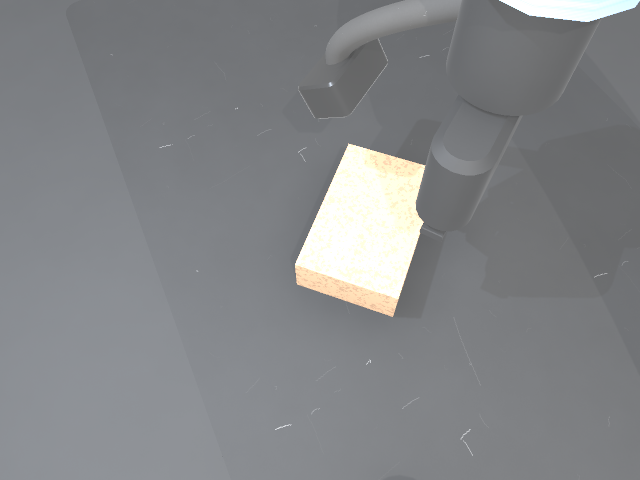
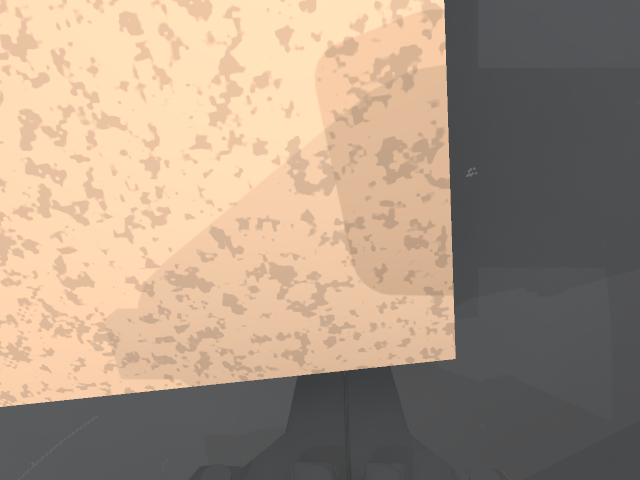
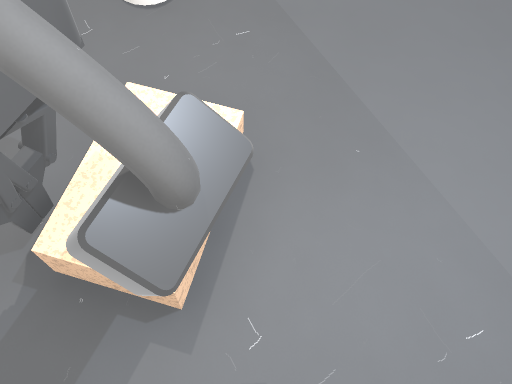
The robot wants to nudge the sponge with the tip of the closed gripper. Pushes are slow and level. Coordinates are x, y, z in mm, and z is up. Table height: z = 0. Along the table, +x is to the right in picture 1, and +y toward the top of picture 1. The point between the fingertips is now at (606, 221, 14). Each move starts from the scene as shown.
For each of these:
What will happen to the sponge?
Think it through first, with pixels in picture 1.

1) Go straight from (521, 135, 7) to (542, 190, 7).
Center of mass: (369, 226)
Path: (329, 334) to (359, 255)
The line of the push goes through the center of mass.
That leaves almost no lever to turn it.
Answer: It slides along with almost no turn.

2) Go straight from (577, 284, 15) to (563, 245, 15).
Center of mass: (369, 226)
Path: (403, 139) to (386, 182)
The line of the push goes through the center of mass.
That leaves almost no lever to turn it.
Answer: It slides along with almost no turn.
